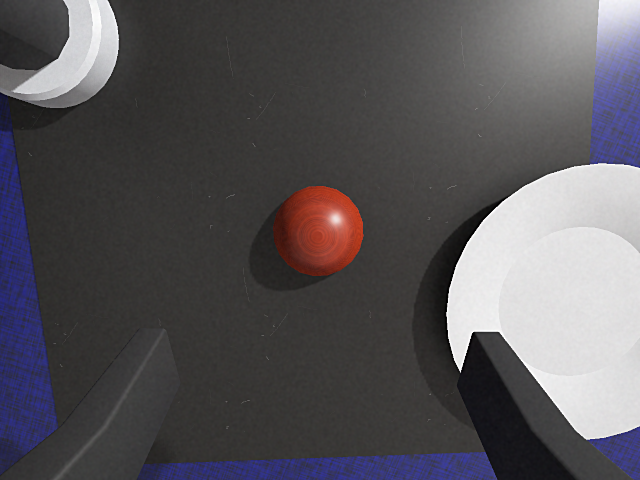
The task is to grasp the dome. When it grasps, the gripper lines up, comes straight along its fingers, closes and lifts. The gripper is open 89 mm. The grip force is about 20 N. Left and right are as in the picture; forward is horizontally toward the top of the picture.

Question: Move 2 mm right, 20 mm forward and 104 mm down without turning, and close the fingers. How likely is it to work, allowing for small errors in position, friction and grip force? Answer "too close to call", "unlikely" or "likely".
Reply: unlikely
